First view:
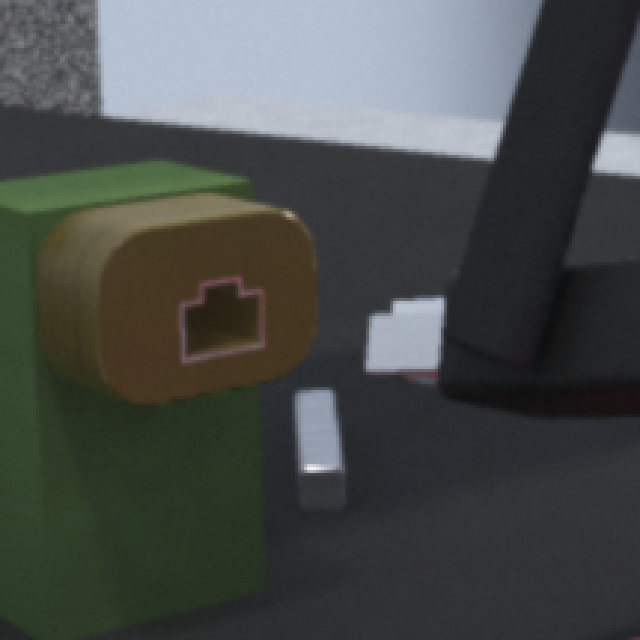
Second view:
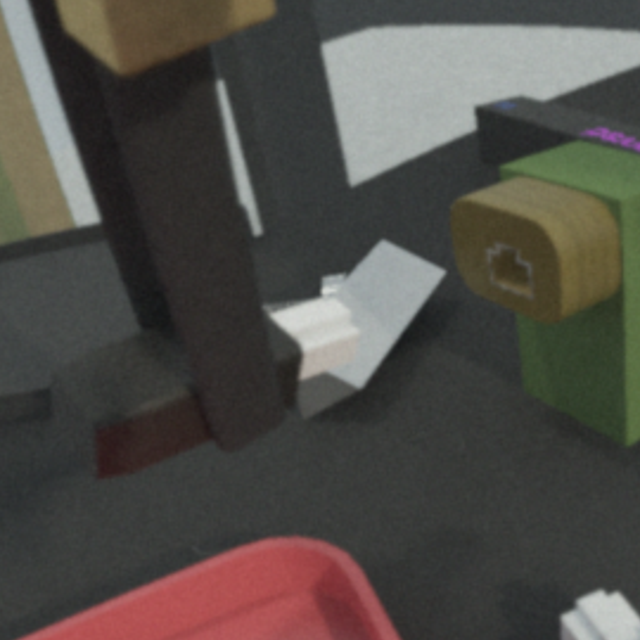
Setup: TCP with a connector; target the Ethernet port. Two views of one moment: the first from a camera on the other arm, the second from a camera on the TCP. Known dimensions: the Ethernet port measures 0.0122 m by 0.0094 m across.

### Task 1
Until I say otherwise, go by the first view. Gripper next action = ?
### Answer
Swing the connector's back end 13.6° toward the bottom of the picture and 2.2° nearer to the camera, pivoting on its tip. Roll it 19.3° anticlockwise, as seen from its back end. Move the connector 3.8 mm toward the bottom of the picture and 2.5 mm further from the camera. Then slide it straight in.
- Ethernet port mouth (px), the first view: [222, 325]
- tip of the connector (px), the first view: [403, 351]
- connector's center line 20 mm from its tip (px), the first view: [527, 345]
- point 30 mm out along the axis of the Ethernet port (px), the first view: [355, 369]
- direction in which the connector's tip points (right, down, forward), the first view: [-0.63, 0.07, 0.77]
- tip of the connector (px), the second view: [338, 329]
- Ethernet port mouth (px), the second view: [510, 273]
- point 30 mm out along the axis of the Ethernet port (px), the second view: [392, 327]
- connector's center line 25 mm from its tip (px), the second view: [223, 368]
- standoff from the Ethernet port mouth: 40.8 mm
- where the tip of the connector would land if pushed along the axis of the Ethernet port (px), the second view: [505, 253]
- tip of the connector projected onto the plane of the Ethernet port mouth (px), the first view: [216, 293]
